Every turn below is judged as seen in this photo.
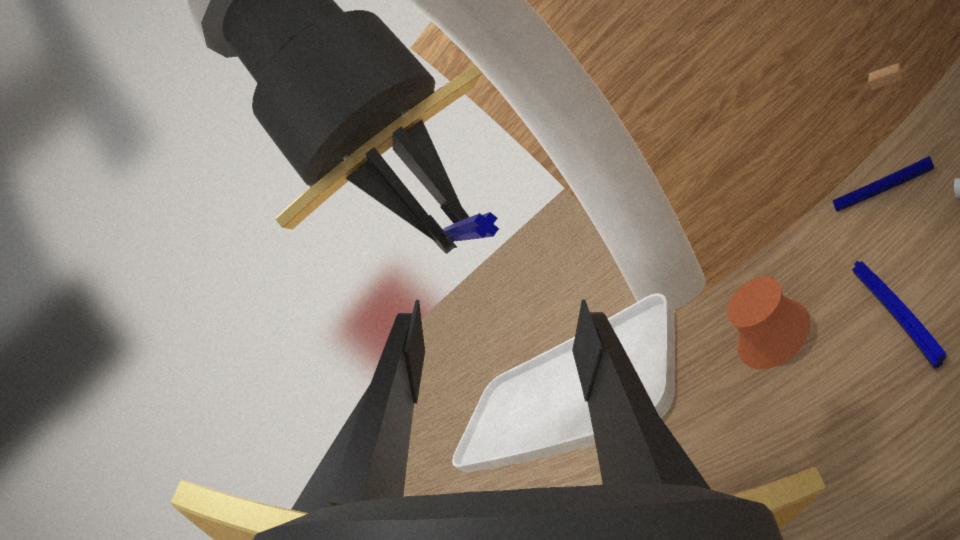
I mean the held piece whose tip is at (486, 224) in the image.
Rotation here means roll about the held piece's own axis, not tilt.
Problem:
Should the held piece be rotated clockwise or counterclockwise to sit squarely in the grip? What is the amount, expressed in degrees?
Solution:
13.3° clockwise

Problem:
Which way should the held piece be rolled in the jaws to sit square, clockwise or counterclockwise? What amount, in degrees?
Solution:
13.3° clockwise
